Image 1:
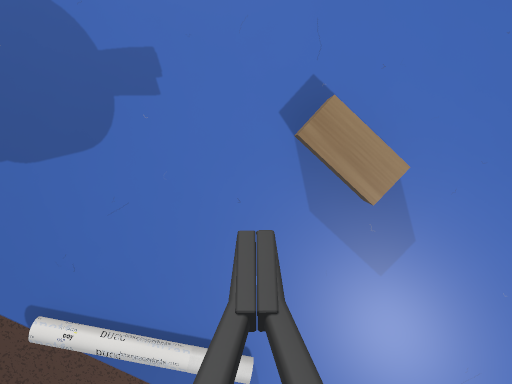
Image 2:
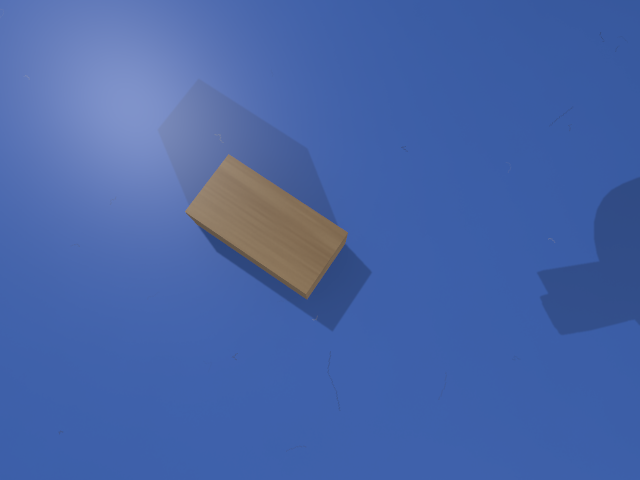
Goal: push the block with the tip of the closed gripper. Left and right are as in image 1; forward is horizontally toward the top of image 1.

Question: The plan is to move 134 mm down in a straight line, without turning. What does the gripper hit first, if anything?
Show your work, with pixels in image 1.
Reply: Path of the gripper's tip: (256, 240) to (255, 194)
Height above the table: 118 mm to -17 mm
After 115 mm, a finger hits the table at (247, 204).
Answer: The table
